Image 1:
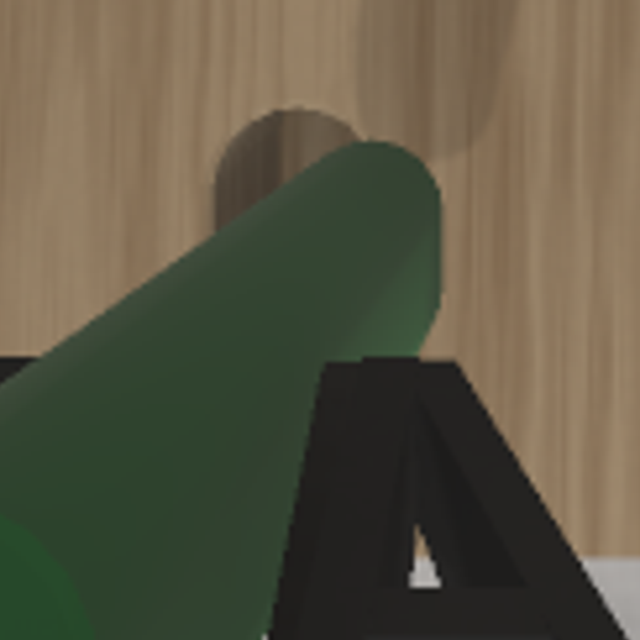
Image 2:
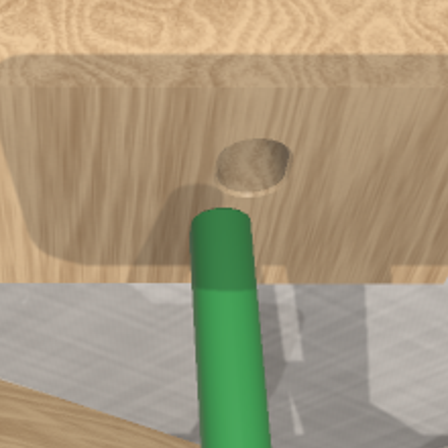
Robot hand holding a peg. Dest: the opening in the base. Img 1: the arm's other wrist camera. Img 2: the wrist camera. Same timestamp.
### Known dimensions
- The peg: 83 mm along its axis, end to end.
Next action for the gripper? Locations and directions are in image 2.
Swing the peg's rear end 3 deg closer to the camera, pivoting on its tip. Move the peg 5.2 mm right. Then slide it straight in.
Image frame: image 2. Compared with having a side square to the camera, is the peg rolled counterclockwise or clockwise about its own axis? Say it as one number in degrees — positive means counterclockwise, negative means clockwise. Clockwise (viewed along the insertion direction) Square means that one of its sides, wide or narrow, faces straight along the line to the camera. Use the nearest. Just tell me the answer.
-8
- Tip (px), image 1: (368, 252)
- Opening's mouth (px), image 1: (294, 228)
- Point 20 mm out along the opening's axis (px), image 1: (234, 304)
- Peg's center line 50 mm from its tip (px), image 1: (198, 451)
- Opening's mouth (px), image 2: (252, 169)
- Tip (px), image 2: (219, 227)
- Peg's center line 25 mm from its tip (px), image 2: (232, 412)
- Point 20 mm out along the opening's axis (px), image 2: (267, 299)
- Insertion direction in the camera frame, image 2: [0.00, -0.79, 0.61]
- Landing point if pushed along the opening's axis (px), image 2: (214, 170)
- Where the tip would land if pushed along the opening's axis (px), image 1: (387, 220)
